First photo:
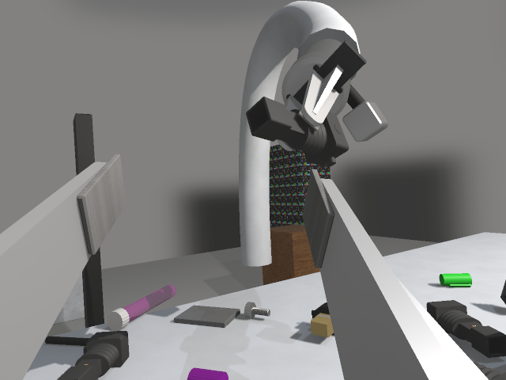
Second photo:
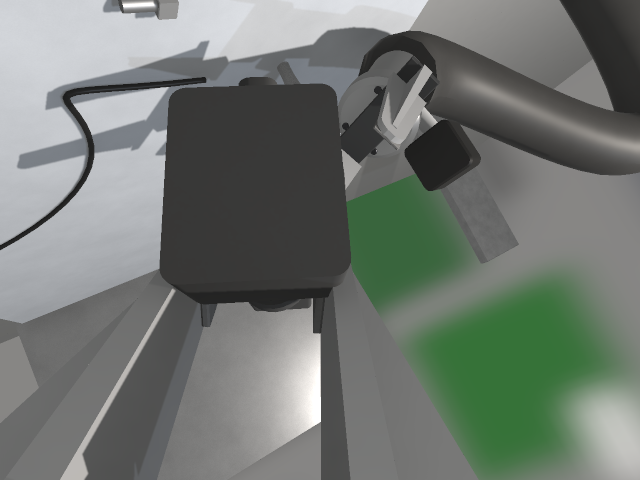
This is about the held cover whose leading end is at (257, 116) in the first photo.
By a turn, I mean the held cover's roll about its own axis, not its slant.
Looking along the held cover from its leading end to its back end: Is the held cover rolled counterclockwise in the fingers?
no
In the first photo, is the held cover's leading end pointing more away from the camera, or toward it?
toward
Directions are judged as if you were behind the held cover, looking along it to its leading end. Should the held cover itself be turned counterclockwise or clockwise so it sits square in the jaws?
clockwise
